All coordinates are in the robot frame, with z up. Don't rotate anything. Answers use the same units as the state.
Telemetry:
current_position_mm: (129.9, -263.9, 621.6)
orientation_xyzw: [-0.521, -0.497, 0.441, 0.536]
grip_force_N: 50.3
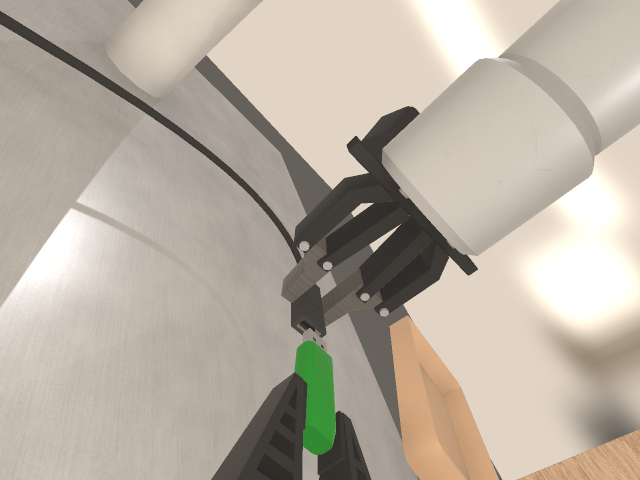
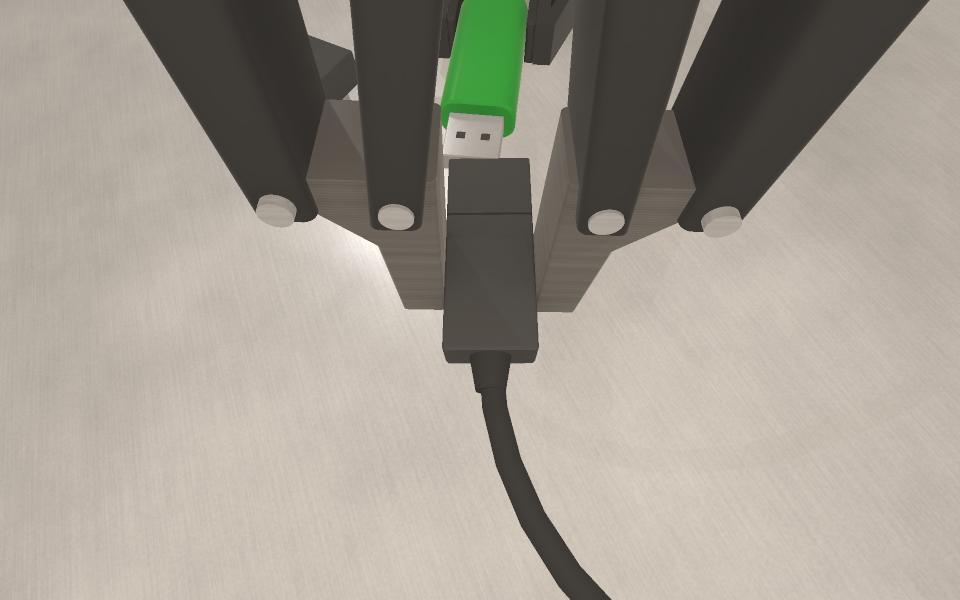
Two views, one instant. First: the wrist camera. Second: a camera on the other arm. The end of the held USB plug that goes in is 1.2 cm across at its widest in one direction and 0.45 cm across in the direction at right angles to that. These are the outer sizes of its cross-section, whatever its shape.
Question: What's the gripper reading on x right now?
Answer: 129.9
